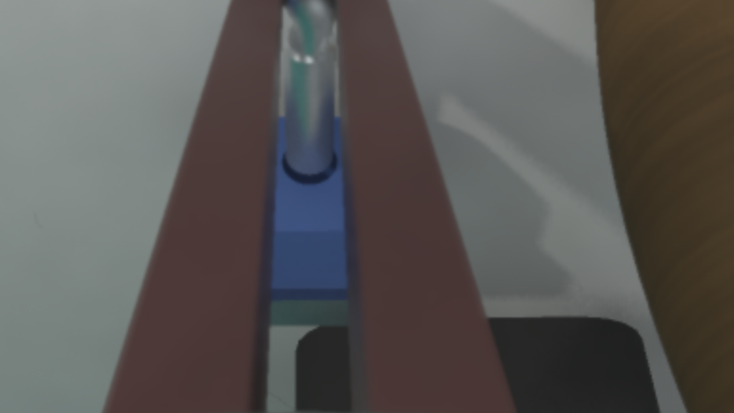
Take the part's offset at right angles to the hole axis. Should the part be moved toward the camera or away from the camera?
away from the camera
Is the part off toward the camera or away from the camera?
toward the camera
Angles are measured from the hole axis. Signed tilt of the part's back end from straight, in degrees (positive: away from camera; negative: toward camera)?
-2°
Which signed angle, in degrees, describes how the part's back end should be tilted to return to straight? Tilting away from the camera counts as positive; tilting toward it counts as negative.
+2°
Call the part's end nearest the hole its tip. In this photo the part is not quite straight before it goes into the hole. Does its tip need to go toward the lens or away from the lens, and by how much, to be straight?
Toward the lens, 2°
